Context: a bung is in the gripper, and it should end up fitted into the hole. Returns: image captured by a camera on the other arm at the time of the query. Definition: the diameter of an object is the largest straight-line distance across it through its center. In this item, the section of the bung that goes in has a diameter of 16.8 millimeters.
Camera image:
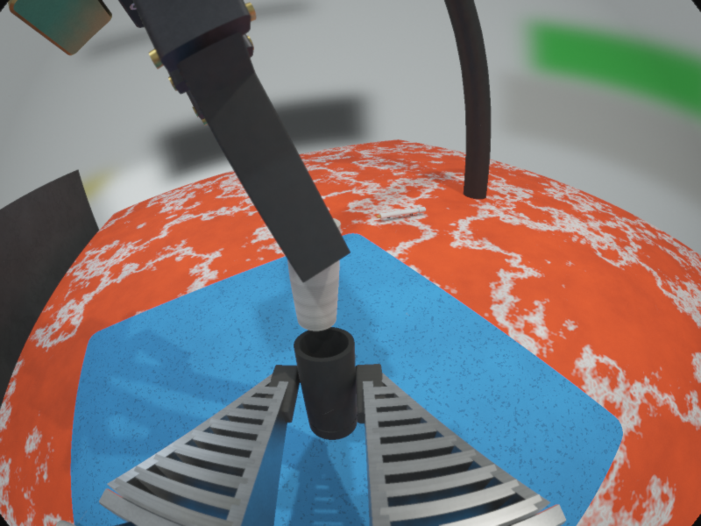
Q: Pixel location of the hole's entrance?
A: [323, 342]

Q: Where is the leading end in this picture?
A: [316, 318]

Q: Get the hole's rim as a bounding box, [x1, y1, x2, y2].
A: [299, 329, 348, 357]

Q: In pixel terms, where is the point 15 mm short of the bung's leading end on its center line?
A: [314, 283]

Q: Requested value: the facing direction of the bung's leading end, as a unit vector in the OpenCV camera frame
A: [-0.01, 0.91, 0.42]

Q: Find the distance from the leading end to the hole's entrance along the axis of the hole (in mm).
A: 3.7 mm

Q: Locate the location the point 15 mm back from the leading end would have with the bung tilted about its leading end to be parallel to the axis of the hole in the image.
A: [313, 281]

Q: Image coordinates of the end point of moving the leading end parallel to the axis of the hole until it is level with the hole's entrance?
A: [317, 326]

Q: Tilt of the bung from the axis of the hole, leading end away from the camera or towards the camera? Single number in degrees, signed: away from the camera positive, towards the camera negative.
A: +7

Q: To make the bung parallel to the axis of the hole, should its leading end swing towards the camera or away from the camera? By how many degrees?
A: Towards, 7°

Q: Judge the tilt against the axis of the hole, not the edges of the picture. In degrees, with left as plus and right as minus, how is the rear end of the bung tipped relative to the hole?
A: -2°

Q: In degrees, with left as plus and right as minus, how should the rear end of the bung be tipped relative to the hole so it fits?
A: +2°

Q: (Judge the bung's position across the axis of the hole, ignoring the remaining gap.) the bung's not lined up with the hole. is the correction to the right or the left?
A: to the right

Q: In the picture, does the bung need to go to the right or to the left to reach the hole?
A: It needs to go to the right.

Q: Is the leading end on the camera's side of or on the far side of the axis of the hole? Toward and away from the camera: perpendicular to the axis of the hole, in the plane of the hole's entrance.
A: Far side

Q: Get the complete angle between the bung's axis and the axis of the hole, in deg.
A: 7°
